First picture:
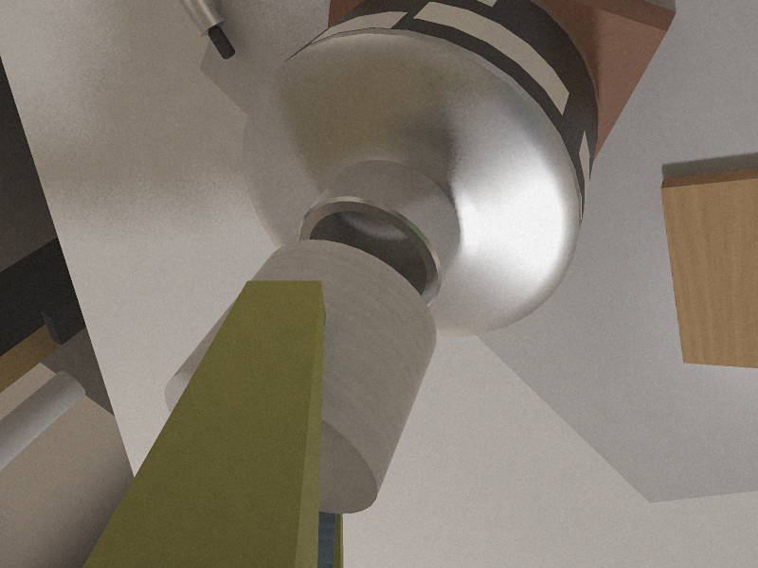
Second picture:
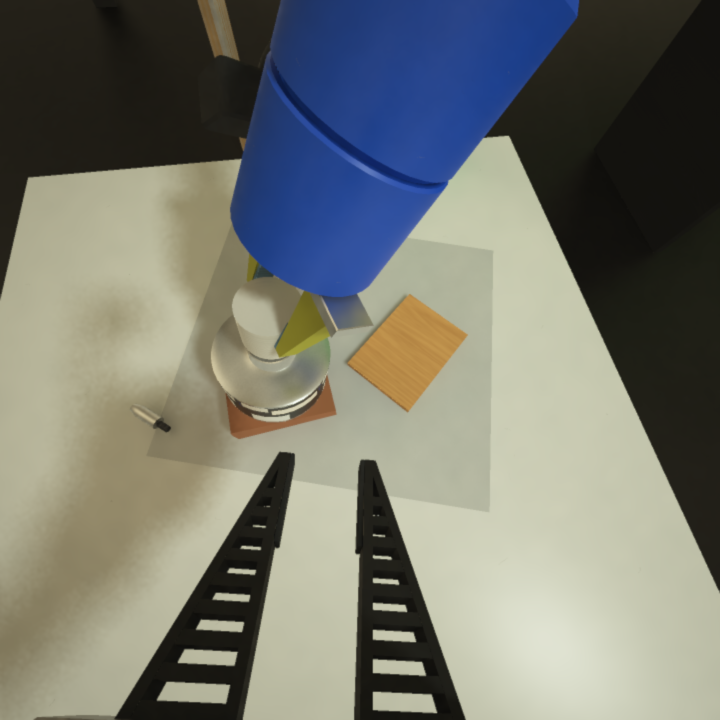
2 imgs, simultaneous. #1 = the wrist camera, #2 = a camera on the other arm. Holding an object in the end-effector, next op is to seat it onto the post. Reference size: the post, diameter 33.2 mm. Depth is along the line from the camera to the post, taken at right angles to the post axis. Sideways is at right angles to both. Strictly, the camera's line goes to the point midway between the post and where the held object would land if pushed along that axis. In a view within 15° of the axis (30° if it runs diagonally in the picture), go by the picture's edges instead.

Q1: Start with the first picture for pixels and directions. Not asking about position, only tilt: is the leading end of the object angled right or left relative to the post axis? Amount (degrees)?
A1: 0 degrees

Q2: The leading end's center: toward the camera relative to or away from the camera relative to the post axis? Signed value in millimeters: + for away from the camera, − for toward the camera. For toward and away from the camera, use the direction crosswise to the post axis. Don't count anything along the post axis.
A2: 1.0

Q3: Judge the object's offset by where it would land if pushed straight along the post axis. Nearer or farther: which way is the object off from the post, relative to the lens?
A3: Farther
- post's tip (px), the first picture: [366, 264]
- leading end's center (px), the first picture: [346, 314]
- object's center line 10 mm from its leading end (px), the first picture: [324, 352]
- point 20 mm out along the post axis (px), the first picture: [325, 330]
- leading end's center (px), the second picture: [272, 332]
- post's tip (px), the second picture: [270, 340]
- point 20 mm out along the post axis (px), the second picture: [268, 325]
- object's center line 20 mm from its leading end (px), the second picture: [269, 315]
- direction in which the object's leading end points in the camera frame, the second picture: [-0.17, 0.39, 0.90]
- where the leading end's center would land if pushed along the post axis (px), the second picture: [273, 341]
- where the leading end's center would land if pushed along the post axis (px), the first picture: [371, 271]
